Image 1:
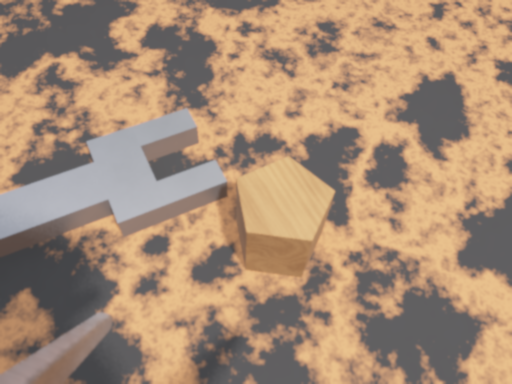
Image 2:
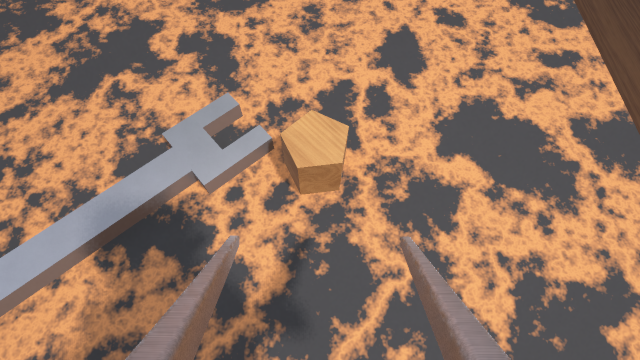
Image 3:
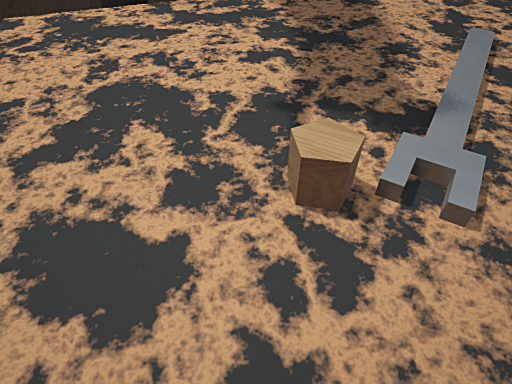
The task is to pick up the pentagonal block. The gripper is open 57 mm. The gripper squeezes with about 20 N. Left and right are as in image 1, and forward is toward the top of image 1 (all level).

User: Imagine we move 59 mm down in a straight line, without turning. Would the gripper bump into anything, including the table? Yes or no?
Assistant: No
